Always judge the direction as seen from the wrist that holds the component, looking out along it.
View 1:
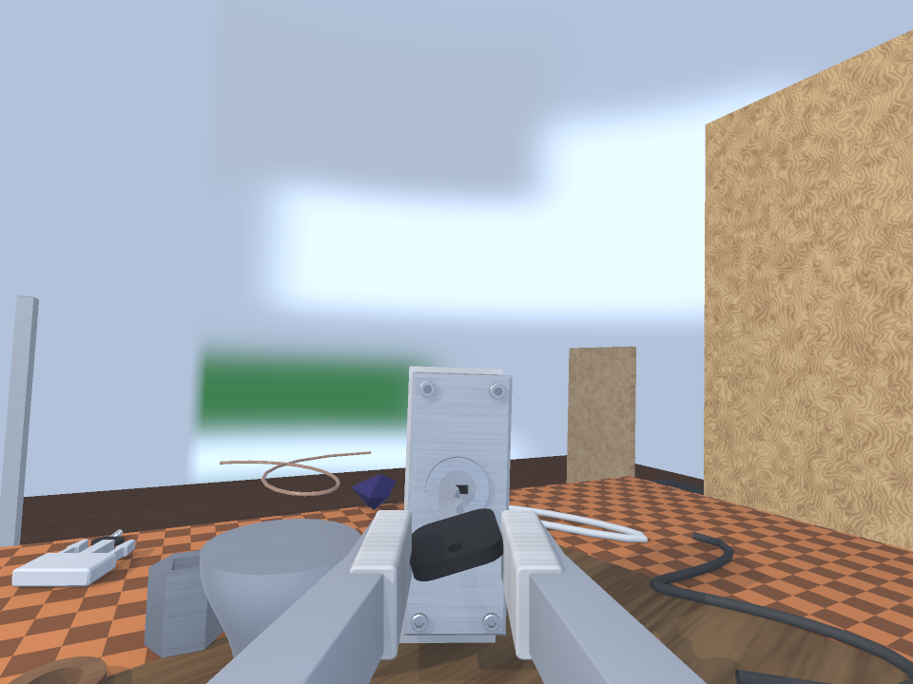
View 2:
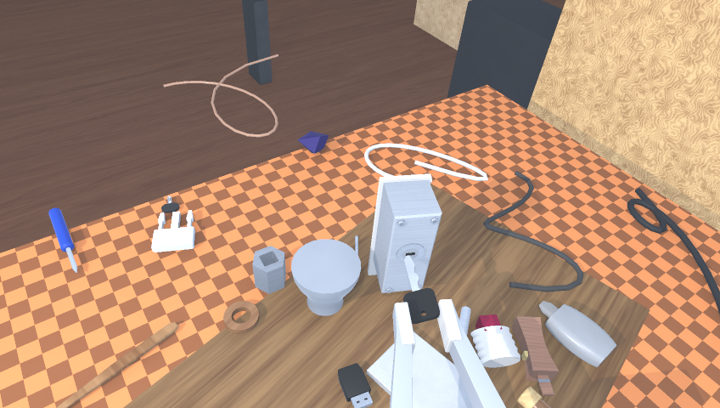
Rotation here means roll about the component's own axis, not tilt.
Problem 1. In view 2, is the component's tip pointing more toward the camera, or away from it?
away

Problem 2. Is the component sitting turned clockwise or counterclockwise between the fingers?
counterclockwise
